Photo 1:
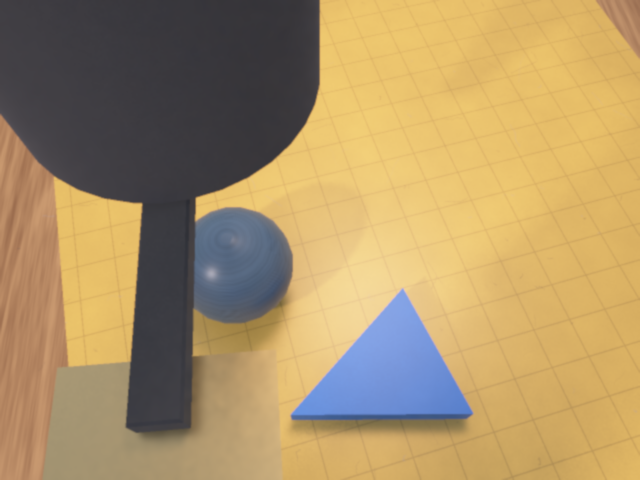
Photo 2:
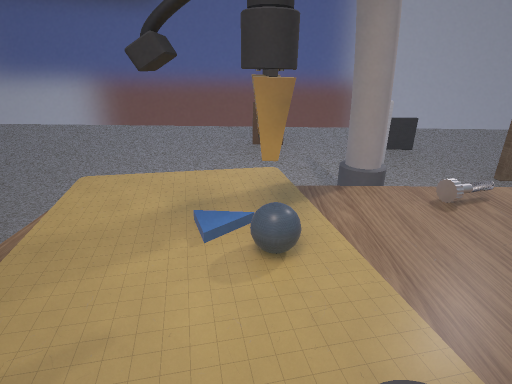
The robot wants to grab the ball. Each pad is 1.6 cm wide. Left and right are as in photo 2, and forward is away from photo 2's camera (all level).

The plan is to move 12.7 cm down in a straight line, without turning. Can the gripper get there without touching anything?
No
